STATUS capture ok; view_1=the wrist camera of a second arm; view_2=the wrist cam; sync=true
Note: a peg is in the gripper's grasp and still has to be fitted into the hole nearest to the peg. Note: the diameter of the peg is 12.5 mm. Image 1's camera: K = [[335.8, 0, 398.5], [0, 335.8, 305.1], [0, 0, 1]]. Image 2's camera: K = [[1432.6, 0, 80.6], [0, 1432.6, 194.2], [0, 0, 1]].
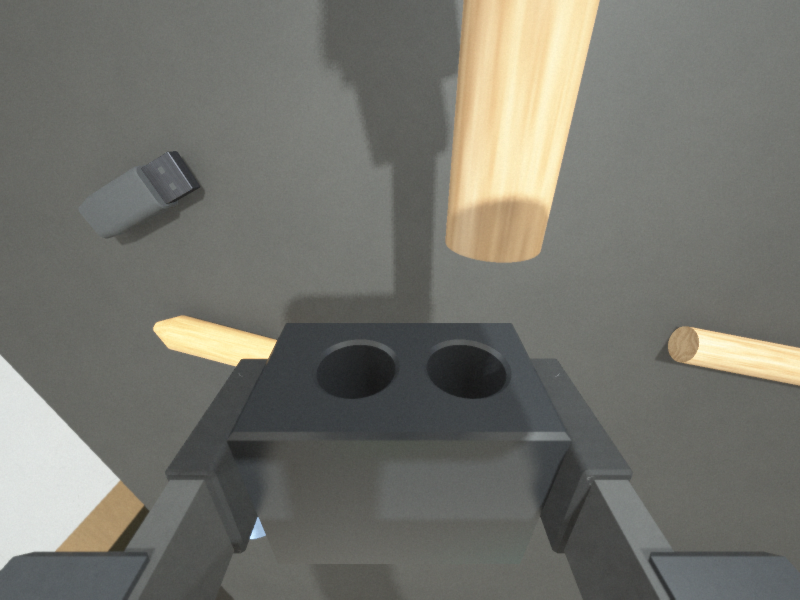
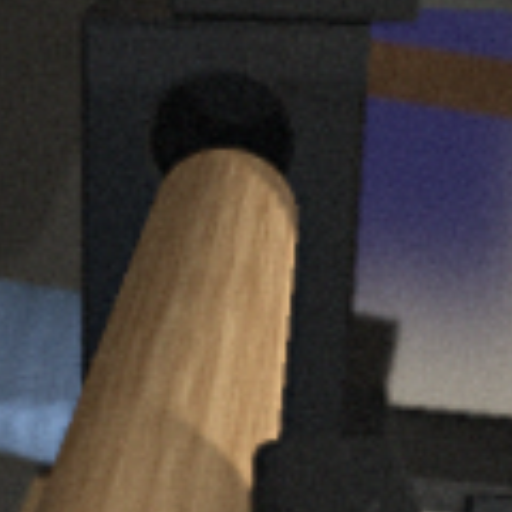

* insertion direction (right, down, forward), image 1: [0.00, 0.85, 0.52]
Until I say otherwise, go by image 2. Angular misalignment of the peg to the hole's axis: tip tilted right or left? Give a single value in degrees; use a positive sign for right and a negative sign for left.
0
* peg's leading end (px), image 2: [224, 217]
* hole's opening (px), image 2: [217, 143]
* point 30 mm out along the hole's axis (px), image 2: [188, 244]
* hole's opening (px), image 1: [466, 366]
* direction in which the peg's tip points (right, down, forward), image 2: [0.17, -0.32, 0.93]
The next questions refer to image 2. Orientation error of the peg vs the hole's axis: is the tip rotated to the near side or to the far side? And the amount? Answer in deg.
0°
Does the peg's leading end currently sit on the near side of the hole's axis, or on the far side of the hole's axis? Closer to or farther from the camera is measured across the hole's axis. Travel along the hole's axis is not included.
near side
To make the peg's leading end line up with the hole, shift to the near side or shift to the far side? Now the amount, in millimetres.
far side, 1.0 mm
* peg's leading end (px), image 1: [491, 243]
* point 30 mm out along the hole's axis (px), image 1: [489, 195]
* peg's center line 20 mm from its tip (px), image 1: [519, 61]
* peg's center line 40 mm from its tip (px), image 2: [174, 435]
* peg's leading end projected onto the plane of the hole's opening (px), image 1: [471, 376]
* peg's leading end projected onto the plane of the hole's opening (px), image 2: [243, 139]
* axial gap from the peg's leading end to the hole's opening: 24.2 mm
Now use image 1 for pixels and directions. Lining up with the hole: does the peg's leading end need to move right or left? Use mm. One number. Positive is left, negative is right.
1.2
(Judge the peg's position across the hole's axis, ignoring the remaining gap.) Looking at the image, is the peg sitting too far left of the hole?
No
